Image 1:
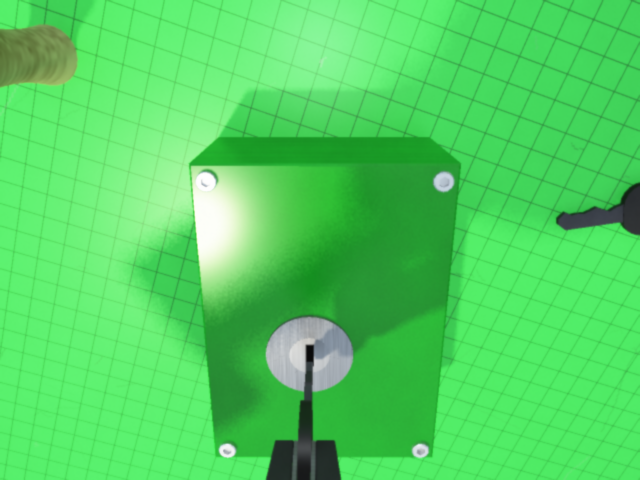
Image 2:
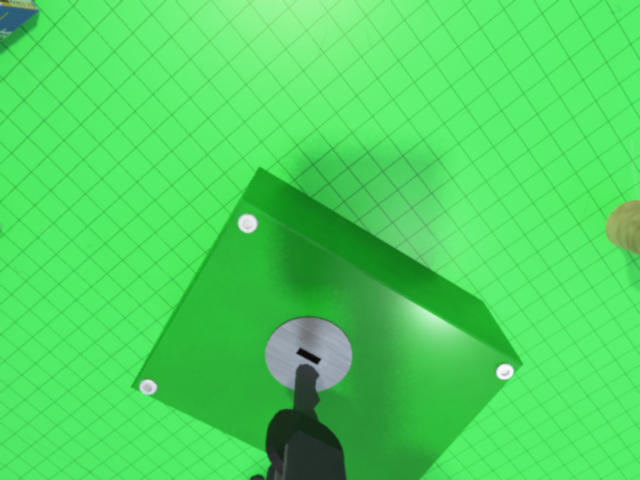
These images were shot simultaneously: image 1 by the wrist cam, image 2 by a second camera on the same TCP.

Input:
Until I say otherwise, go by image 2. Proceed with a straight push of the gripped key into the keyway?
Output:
Yes. It's lined up and straight, so guide it straight in.
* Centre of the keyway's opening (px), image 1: x=309, y=355
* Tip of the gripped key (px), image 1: x=309, y=366
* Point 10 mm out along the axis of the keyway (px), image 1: x=309, y=372
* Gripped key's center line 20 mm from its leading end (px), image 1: x=307, y=404
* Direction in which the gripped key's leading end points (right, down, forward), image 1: [0.01, -0.35, 0.94]
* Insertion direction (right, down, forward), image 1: [0.00, -0.35, 0.94]
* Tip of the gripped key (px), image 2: x=308, y=367
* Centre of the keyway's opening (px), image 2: x=308, y=356
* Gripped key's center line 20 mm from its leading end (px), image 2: x=307, y=405
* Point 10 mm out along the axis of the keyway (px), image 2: x=308, y=372
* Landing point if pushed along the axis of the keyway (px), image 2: x=308, y=356
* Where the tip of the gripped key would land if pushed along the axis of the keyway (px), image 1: x=309, y=355
